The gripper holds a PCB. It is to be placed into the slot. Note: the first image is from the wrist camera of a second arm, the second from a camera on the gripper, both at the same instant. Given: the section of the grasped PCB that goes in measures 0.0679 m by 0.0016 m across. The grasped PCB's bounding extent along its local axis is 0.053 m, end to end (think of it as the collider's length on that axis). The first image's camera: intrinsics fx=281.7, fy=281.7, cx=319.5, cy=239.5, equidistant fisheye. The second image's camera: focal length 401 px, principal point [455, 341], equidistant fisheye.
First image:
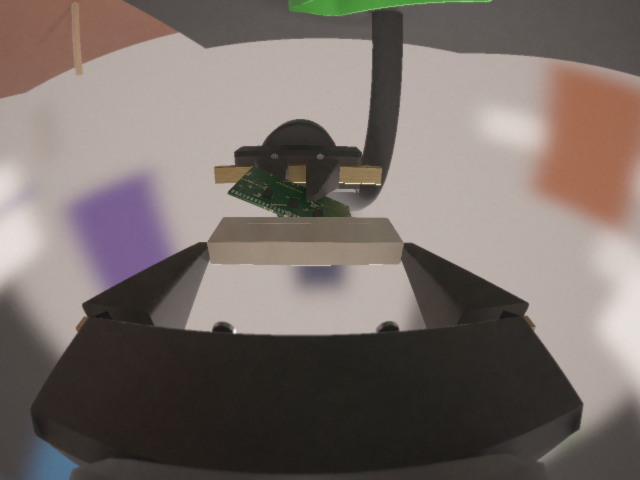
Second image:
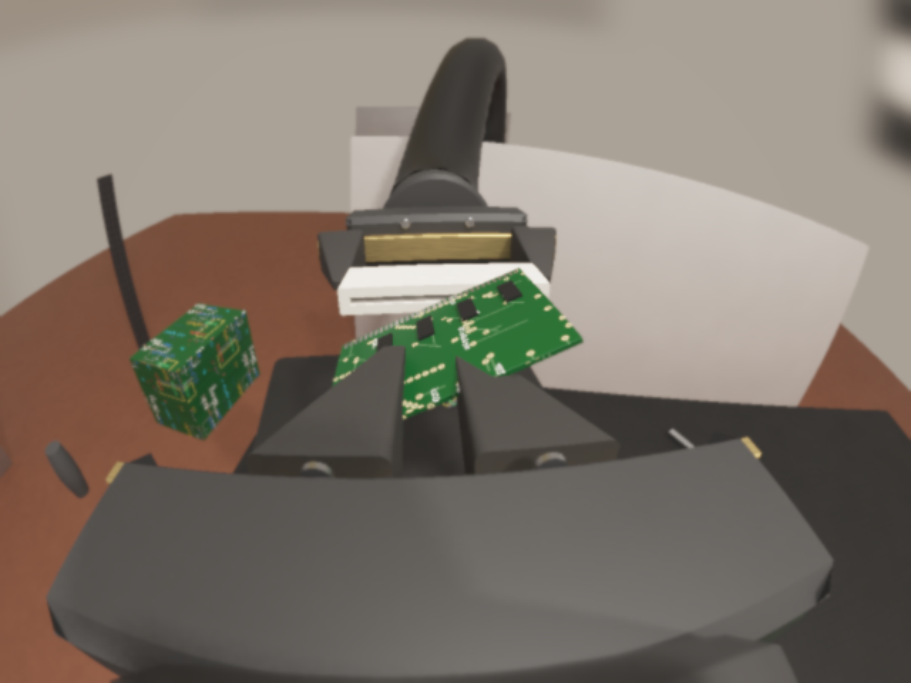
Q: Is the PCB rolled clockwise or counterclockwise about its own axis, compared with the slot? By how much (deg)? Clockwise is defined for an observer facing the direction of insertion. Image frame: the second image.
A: counterclockwise, 22.8°
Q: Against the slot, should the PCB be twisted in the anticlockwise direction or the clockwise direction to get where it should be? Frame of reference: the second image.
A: clockwise
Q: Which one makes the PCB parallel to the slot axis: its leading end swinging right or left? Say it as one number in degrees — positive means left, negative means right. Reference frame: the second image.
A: -3.1
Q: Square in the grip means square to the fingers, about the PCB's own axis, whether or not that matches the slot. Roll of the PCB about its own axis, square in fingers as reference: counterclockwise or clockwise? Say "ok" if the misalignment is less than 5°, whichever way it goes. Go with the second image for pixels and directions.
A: counterclockwise
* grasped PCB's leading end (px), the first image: [293, 219]
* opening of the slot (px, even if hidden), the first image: [305, 227]
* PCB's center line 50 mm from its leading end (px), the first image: [300, 188]
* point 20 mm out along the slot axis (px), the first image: [305, 210]
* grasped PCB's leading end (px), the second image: [429, 308]
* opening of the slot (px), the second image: [445, 298]
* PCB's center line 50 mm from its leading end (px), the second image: [444, 391]
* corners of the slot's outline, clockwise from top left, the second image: [351, 298], [537, 293], [536, 299], [352, 304]
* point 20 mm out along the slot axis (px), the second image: [448, 321]
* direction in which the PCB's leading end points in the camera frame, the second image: [-0.13, -0.46, 0.88]
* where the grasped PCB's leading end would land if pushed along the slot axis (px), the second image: [429, 301]
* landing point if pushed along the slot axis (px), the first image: [292, 225]
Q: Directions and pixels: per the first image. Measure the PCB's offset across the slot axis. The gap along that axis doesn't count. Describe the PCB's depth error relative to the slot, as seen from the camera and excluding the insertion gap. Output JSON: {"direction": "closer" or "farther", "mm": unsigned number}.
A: {"direction": "closer", "mm": 1}
